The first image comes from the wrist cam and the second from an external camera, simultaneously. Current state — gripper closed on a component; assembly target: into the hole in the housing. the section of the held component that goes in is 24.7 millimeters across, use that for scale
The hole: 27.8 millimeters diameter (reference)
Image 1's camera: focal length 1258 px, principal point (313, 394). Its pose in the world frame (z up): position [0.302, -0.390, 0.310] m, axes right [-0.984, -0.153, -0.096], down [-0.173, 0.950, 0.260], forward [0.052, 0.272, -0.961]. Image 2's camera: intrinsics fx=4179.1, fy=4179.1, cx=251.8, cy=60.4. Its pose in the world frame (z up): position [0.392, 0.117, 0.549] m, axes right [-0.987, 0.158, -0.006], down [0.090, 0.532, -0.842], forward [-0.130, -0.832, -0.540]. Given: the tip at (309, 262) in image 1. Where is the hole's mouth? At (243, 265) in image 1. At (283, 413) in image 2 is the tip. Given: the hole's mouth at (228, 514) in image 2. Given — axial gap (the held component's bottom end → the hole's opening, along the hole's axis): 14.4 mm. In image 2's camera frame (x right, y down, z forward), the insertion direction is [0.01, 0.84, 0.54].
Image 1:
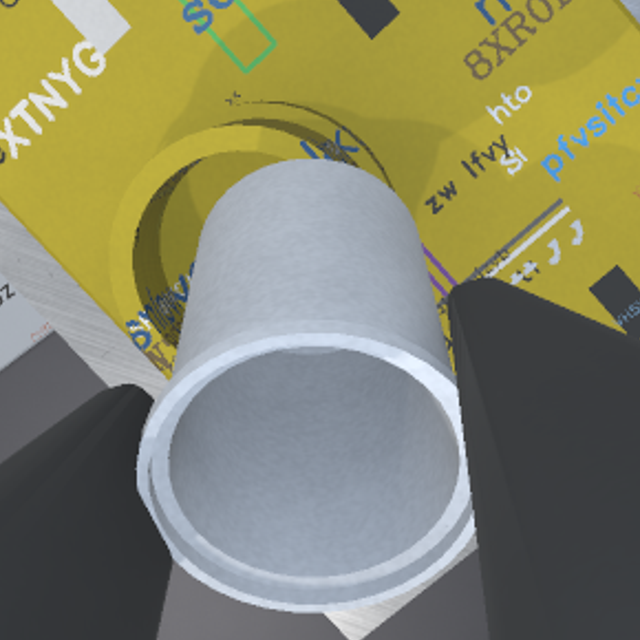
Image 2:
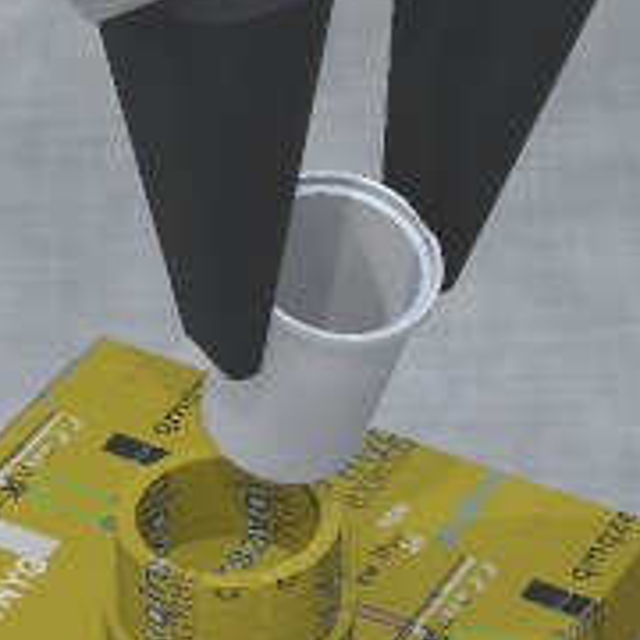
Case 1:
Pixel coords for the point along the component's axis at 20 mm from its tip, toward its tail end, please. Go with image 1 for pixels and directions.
(311, 361)

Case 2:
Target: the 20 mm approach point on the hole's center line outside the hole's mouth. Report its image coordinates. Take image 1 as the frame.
(215, 295)

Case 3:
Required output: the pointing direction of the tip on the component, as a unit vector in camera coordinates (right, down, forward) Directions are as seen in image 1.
[-0.01, -0.57, 0.82]

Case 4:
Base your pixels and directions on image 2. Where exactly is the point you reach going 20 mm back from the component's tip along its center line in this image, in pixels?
(311, 333)

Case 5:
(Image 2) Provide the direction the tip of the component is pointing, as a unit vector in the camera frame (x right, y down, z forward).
[-0.19, 0.64, 0.75]

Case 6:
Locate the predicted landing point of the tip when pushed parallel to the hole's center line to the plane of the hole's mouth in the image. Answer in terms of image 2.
(283, 490)

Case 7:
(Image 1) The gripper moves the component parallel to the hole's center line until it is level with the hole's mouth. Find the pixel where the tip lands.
(321, 243)

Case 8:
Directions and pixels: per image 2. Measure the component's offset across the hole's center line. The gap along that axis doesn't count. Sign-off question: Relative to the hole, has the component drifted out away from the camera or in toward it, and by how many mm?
Out away from the camera, 5.6 mm

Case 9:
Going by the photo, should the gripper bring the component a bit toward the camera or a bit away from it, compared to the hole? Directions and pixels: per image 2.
A bit toward the camera, 5.6 mm.

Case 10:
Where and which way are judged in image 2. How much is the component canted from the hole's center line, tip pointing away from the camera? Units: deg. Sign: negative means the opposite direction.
+17

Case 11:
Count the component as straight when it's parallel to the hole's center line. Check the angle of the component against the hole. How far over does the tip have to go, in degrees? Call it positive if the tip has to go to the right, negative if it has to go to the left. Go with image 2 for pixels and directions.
+11°

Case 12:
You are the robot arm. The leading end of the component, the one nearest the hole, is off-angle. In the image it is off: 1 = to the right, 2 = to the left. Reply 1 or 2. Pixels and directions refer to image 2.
2

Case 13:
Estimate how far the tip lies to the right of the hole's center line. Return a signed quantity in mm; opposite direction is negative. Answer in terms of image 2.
+8.2
